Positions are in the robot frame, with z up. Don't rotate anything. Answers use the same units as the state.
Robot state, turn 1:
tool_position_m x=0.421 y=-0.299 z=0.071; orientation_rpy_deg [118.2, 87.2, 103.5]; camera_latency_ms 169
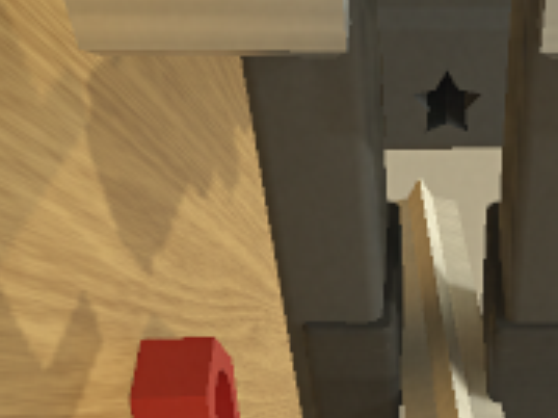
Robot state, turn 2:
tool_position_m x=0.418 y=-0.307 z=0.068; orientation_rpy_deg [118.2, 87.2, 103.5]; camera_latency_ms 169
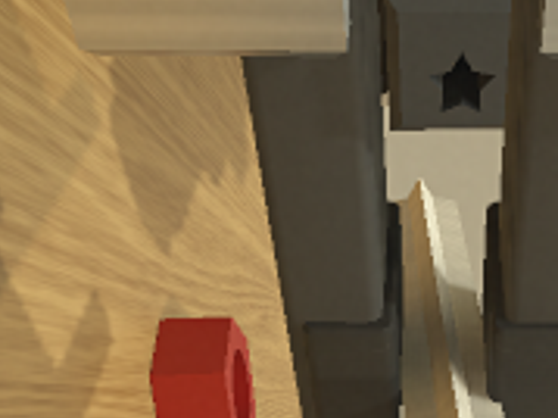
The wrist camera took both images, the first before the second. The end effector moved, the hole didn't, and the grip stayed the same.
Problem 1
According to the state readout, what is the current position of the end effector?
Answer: x=0.418 y=-0.307 z=0.068

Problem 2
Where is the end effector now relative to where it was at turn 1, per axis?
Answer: x=-0.003 y=-0.008 z=-0.003

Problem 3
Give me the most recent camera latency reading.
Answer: 169 ms
